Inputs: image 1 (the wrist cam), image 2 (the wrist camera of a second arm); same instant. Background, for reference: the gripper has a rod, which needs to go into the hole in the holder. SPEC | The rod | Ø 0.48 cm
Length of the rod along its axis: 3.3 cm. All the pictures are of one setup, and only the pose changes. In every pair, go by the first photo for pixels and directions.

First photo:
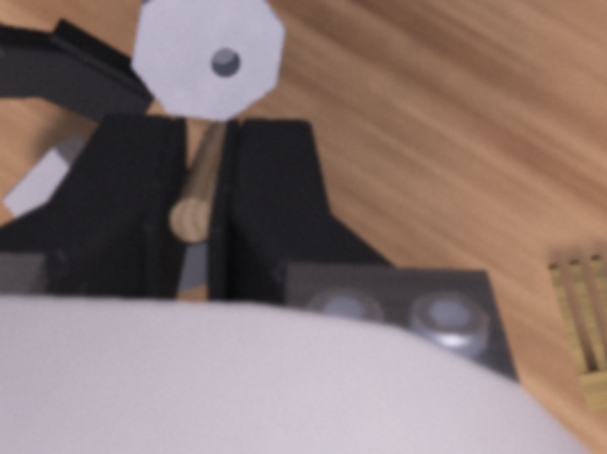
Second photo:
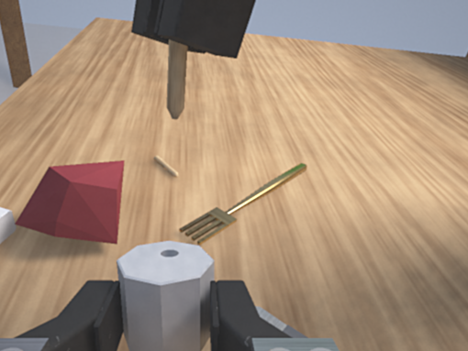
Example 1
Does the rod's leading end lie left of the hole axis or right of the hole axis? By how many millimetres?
3.0 mm left

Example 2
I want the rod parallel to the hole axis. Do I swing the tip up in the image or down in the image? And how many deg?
0°

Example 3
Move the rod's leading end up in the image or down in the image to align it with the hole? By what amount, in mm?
1.4 mm up
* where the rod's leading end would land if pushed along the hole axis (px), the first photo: (209,70)

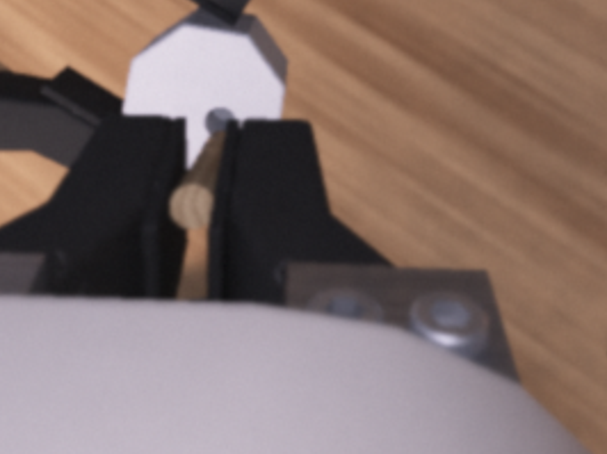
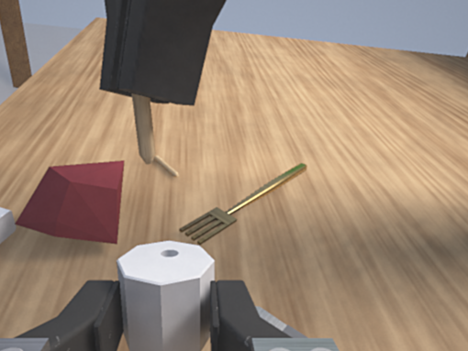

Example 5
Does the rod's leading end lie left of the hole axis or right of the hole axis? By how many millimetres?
3.1 mm right

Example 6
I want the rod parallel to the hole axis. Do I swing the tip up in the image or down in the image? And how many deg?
4° up

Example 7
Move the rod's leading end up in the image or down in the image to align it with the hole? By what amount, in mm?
4.3 mm down
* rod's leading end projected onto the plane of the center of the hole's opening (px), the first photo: (237,98)

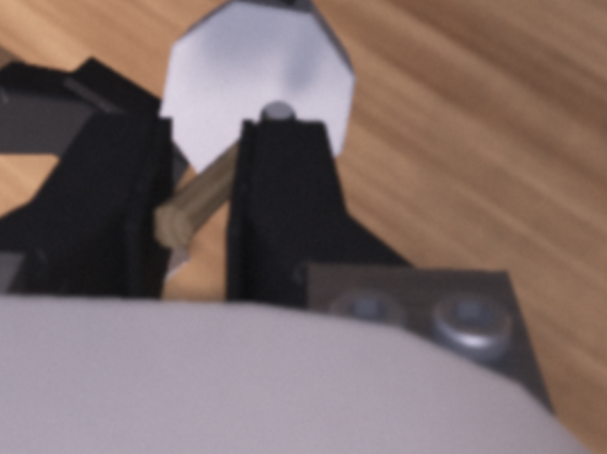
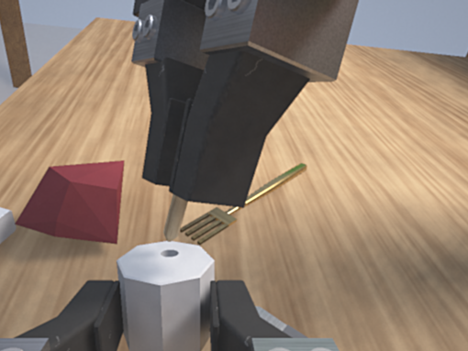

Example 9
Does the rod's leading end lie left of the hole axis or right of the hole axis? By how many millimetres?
0.0 mm

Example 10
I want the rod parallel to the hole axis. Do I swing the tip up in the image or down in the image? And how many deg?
6° down

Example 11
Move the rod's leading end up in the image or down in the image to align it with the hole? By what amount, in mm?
0.1 mm down
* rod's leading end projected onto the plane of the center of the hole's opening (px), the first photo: (277,119)
